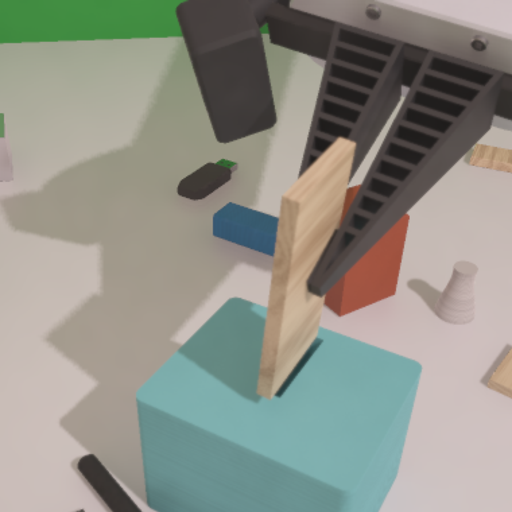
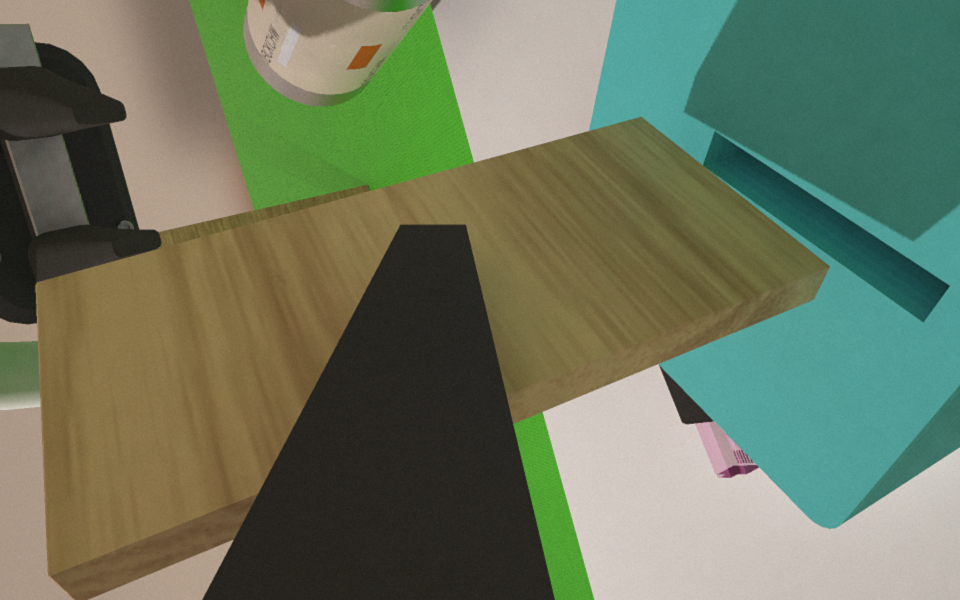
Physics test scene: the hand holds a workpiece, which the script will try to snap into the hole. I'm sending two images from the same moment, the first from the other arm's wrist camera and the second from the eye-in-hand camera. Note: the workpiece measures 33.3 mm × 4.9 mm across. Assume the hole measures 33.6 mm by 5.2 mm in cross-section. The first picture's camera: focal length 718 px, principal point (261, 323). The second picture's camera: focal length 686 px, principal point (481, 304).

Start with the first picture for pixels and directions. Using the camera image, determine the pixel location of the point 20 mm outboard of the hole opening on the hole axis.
(300, 318)
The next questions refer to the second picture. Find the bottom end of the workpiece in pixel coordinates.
(719, 198)
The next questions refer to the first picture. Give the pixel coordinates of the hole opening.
(296, 364)
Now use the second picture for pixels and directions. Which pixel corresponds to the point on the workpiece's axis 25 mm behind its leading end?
(539, 257)
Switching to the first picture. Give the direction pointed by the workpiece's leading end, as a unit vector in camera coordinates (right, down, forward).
[-0.09, 0.71, 0.70]
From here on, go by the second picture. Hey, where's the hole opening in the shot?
(808, 216)
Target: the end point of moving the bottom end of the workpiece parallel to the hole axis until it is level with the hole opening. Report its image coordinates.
(758, 186)
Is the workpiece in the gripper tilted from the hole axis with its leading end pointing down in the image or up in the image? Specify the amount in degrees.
1 degree up
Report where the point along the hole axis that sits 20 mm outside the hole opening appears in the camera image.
(682, 260)
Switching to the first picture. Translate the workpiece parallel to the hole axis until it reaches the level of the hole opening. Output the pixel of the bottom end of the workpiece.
(286, 378)
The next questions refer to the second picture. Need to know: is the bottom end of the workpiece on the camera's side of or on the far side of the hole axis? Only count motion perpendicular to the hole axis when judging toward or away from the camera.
far side
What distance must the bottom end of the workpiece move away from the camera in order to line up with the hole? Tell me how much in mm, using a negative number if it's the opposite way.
-6
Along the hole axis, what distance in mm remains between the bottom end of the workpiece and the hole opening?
7 mm
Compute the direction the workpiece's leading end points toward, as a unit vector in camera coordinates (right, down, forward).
[0.90, -0.31, 0.31]
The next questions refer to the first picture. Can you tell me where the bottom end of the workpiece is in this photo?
(288, 363)
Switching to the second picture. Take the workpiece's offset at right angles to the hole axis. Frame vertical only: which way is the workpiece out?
Toward the top
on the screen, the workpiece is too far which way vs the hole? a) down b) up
b
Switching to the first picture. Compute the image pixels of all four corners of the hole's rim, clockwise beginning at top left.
(310, 335), (323, 340), (280, 397), (265, 392)
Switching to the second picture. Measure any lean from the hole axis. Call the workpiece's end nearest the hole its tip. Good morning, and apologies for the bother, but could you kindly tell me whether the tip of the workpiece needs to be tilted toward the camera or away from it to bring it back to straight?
Away
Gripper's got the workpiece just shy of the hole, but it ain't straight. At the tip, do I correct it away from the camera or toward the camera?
Away
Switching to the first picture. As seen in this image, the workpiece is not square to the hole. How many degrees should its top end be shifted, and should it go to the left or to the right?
4 degrees, to the left
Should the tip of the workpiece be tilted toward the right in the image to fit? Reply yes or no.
yes
